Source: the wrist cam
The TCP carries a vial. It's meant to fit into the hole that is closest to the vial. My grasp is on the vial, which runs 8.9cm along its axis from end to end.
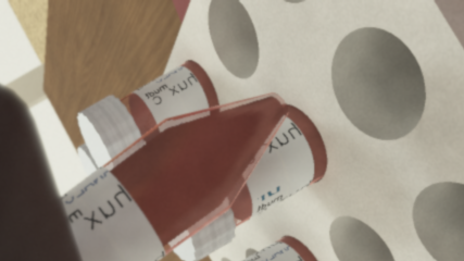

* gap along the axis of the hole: 21.8 mm
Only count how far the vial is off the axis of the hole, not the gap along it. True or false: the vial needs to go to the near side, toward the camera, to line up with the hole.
True
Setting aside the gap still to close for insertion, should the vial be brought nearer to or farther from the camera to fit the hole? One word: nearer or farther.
nearer
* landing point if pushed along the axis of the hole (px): (355, 60)
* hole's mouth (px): (374, 86)
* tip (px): (278, 104)
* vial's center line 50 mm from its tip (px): (113, 226)
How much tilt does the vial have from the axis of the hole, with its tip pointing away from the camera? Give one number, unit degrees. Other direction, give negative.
-4.2
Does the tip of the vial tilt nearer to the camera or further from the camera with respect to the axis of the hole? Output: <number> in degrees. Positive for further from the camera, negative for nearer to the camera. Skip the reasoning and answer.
-4.2
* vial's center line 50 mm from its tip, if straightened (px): (102, 205)
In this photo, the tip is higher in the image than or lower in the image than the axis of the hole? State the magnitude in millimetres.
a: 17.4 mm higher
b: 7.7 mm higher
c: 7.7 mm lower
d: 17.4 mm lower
b
